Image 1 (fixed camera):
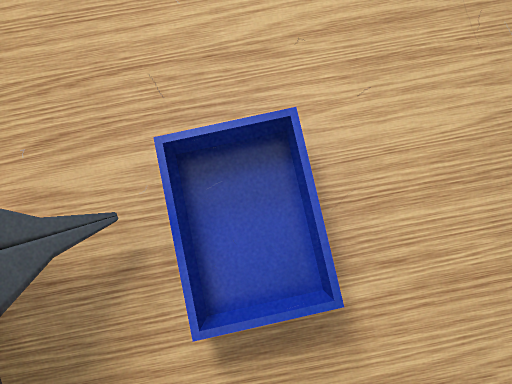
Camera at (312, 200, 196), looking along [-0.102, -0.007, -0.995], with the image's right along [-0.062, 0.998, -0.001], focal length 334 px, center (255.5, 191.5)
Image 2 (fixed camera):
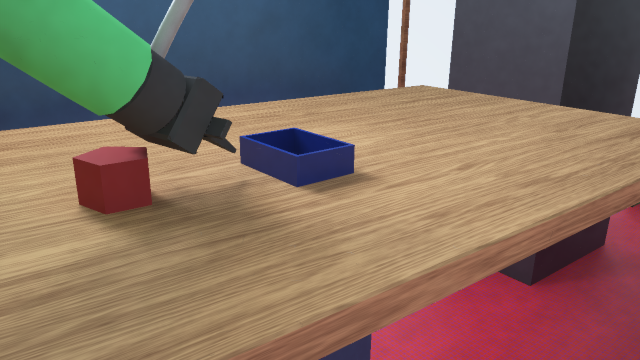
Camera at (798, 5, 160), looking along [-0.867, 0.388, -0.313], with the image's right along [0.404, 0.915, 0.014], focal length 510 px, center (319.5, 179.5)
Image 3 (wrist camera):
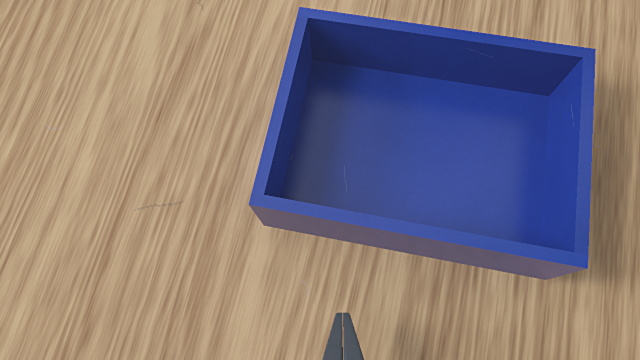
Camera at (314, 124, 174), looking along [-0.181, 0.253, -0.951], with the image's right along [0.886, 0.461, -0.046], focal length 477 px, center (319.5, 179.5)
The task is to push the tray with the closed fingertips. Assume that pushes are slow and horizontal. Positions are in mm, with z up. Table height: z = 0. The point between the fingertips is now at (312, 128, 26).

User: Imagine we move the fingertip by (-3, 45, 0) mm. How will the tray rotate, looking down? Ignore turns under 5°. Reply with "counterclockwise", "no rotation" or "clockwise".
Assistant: no rotation
